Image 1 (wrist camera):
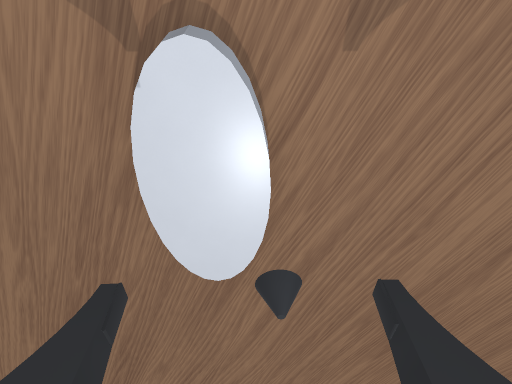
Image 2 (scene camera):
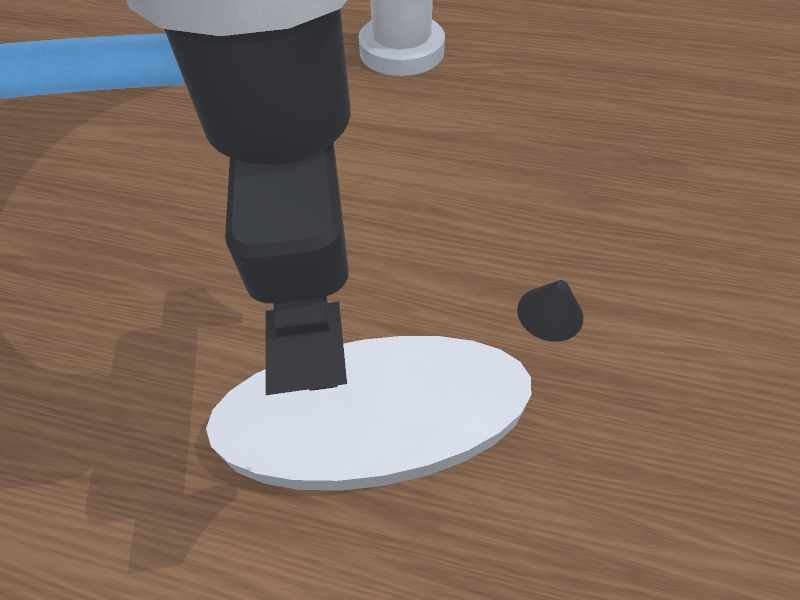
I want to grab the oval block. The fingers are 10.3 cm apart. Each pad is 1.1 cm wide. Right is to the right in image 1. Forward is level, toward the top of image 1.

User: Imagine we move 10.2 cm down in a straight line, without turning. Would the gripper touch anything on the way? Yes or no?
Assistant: Yes
